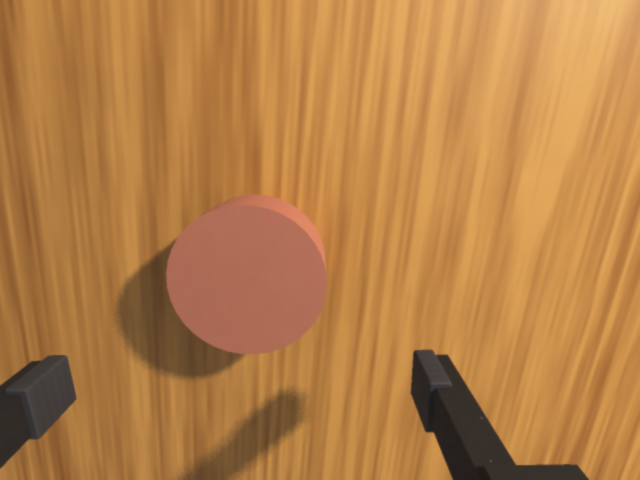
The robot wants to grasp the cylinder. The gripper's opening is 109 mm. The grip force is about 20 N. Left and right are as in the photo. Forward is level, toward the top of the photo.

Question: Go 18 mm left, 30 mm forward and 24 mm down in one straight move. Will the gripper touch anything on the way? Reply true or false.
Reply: false
